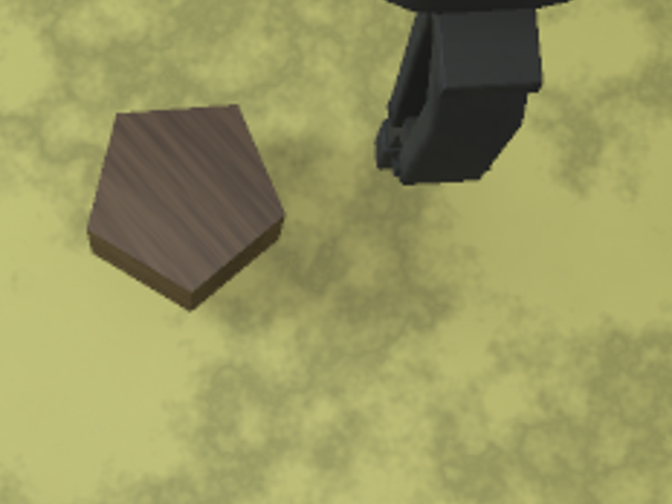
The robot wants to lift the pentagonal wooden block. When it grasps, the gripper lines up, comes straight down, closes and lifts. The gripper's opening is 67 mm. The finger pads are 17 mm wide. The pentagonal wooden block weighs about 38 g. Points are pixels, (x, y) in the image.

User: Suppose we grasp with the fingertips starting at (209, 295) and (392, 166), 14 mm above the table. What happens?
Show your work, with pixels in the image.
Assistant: Way in: a finger hits the pentagonal wooden block at (187, 261).
Answer: A finger hits the pentagonal wooden block on the way in.
